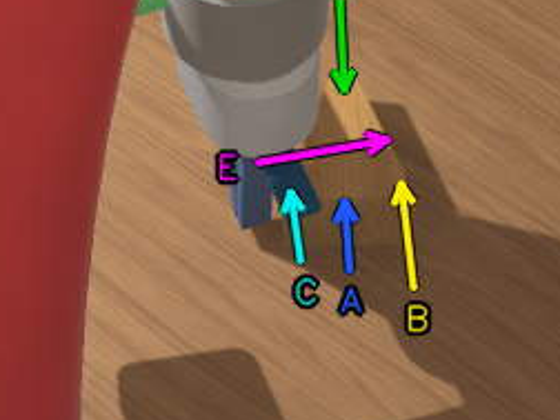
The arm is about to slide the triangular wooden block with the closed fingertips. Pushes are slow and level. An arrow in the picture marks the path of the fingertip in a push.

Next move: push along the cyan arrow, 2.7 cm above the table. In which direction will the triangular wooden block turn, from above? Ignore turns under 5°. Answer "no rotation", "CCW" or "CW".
CW
